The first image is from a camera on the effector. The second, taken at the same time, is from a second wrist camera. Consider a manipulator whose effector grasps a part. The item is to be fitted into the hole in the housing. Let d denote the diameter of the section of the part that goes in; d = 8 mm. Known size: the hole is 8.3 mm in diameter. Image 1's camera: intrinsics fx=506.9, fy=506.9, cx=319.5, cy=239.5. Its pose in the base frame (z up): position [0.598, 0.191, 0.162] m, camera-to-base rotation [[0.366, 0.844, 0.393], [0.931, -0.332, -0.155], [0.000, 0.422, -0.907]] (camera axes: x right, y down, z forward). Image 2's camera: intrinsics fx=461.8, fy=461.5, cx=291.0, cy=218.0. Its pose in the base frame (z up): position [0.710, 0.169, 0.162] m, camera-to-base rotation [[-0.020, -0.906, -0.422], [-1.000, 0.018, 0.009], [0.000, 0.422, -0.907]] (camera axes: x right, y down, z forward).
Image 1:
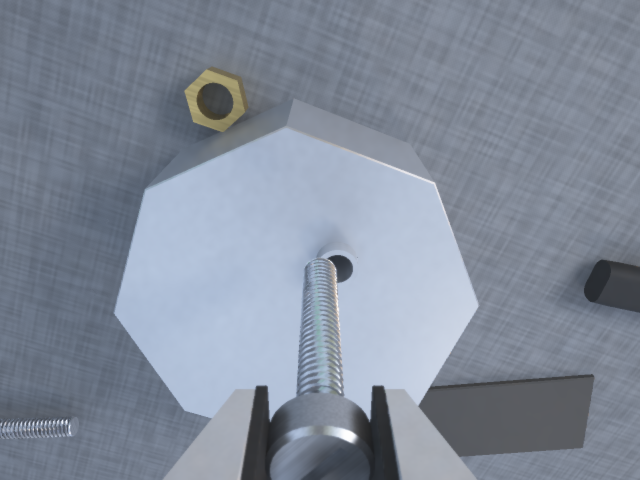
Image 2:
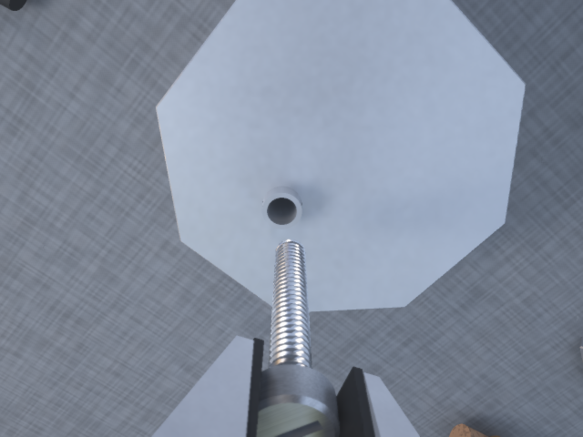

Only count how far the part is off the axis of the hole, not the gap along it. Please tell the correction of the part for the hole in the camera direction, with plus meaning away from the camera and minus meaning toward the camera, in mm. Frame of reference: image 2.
-6.5 mm
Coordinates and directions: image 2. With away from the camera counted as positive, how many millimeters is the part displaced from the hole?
6.5 mm
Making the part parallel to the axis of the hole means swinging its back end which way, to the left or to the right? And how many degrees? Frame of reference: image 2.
0°
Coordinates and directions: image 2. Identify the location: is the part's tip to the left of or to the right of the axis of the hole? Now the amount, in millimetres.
2.6 mm right
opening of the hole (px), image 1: (337, 269)
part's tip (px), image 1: (320, 271)
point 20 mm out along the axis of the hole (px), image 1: (340, 311)
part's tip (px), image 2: (290, 251)
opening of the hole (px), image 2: (281, 211)
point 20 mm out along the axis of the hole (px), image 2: (280, 245)
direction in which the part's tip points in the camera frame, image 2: [0.00, -0.42, 0.91]
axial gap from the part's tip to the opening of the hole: 11.1 mm
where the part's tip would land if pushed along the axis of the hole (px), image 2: (290, 232)
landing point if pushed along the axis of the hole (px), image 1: (320, 250)
